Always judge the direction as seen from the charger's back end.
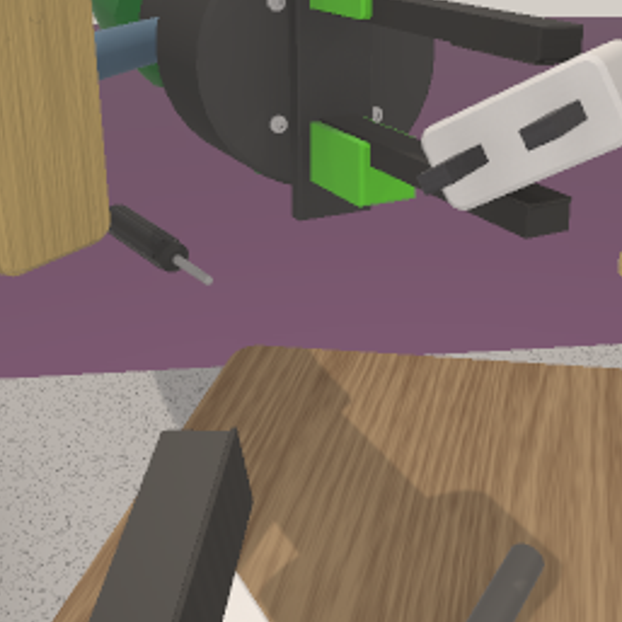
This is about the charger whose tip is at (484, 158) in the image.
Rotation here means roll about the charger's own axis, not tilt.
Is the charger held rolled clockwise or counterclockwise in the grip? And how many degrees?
clockwise, 30°
